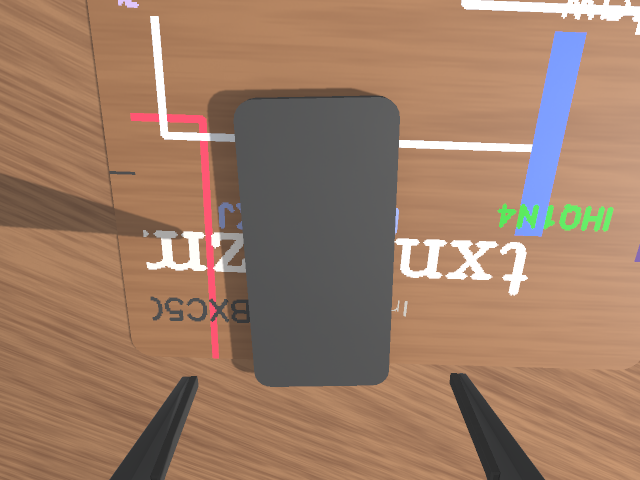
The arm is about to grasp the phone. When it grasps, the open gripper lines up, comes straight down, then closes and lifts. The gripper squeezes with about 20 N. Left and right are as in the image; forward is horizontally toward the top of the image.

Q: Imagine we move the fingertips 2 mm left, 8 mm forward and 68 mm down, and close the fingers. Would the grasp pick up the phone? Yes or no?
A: Yes

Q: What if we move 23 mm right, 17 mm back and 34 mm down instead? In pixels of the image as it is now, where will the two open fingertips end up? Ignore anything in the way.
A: (279, 361) and (480, 359)

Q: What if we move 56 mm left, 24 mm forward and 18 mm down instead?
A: (38, 288) and (276, 285)

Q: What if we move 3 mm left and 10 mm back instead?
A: (190, 404) and (436, 401)

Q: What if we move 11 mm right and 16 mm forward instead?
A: (228, 338) and (489, 335)
